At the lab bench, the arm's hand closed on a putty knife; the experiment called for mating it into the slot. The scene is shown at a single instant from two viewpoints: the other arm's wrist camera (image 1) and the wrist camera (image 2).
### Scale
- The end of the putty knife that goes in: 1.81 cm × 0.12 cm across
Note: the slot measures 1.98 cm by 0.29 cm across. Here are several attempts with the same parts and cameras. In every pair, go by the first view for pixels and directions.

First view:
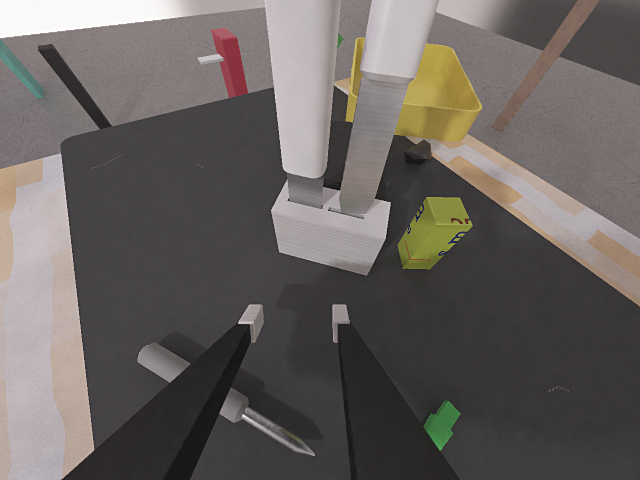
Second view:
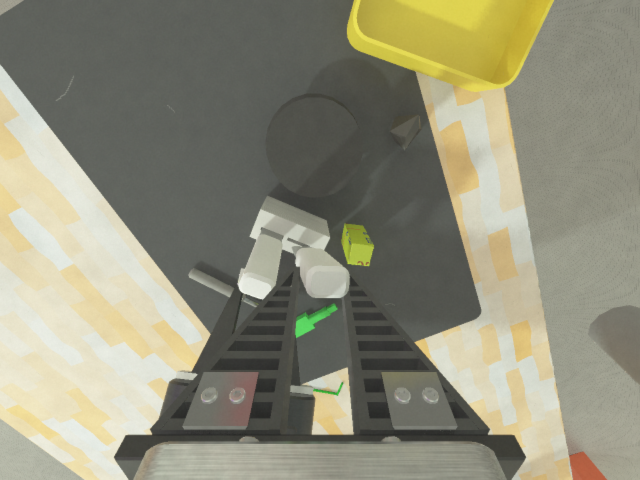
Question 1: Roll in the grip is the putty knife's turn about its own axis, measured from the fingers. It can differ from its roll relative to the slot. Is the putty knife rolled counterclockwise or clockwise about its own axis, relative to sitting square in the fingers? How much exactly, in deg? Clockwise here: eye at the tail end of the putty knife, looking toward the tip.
clockwise, 4°

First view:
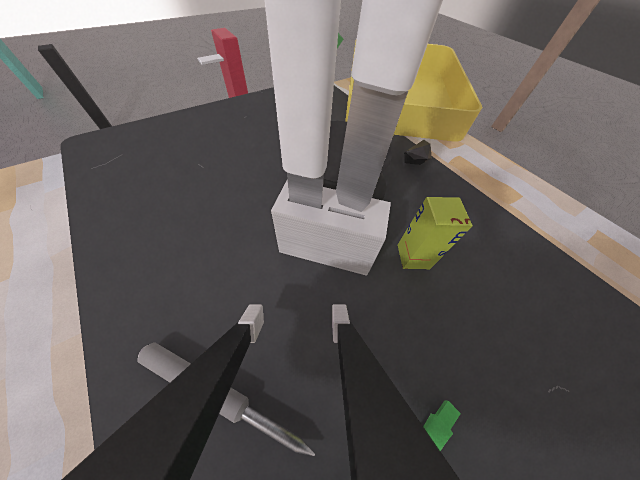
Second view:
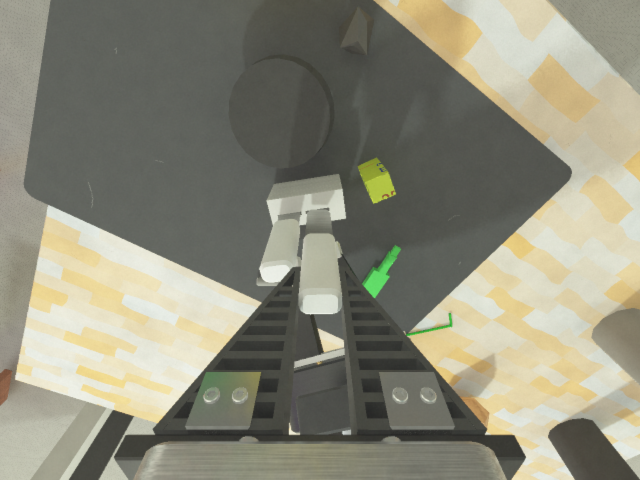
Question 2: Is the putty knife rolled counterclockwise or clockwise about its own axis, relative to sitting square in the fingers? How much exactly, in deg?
0°

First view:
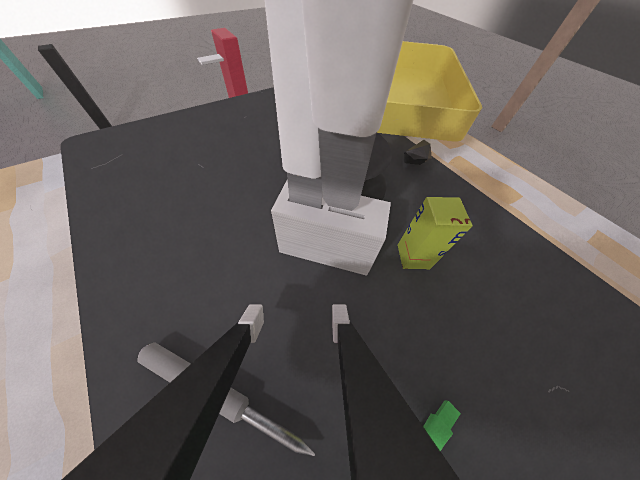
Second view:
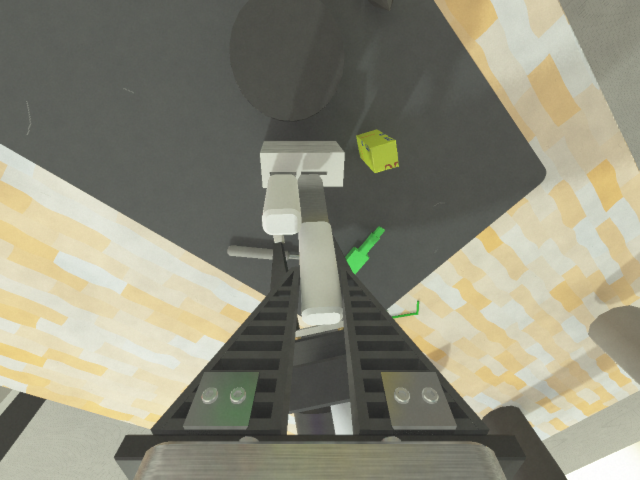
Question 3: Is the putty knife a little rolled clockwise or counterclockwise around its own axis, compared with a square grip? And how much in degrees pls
clockwise, 1°

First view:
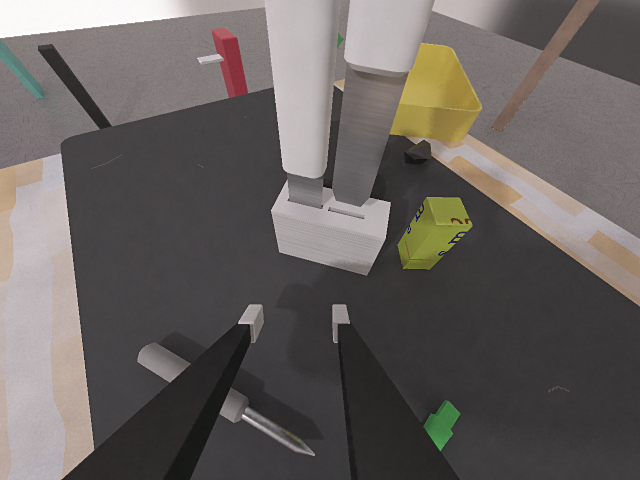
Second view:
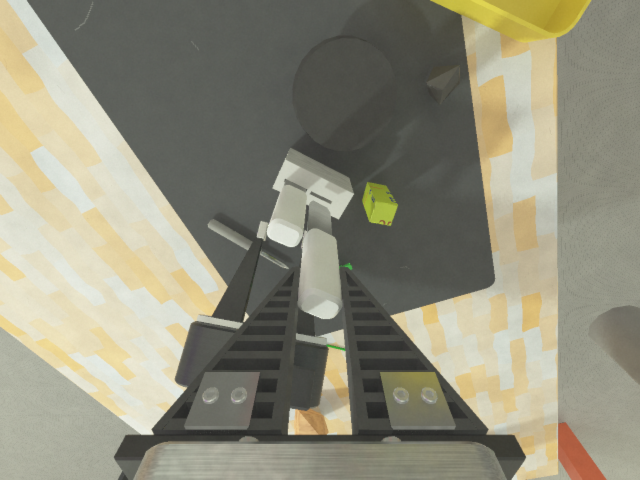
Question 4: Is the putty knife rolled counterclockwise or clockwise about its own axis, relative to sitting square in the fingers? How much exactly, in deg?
clockwise, 29°

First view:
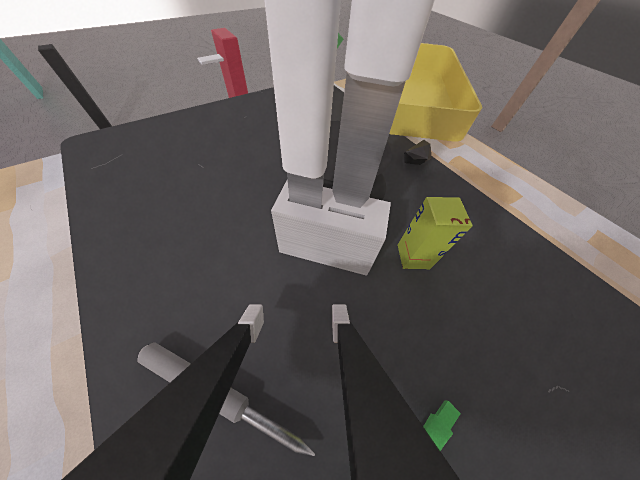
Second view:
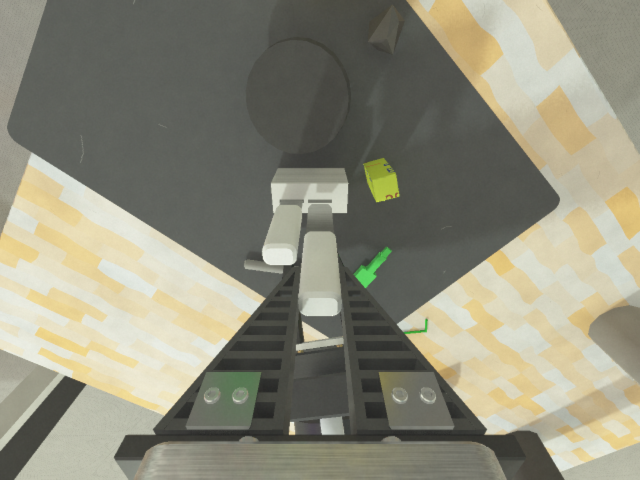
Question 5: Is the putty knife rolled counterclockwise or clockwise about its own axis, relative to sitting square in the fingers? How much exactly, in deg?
0°
